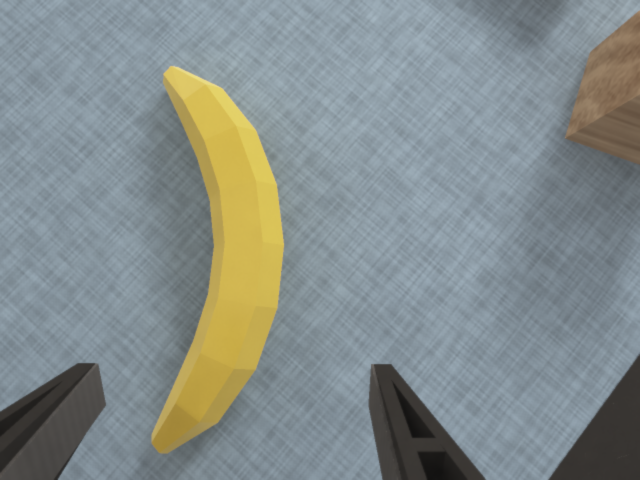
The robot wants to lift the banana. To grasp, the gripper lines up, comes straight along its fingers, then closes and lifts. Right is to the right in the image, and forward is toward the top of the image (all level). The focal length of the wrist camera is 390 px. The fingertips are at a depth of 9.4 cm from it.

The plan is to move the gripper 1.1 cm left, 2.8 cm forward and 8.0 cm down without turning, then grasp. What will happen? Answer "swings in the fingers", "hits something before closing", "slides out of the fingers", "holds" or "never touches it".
holds

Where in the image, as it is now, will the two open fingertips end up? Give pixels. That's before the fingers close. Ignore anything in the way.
(177, 277) and (319, 278)
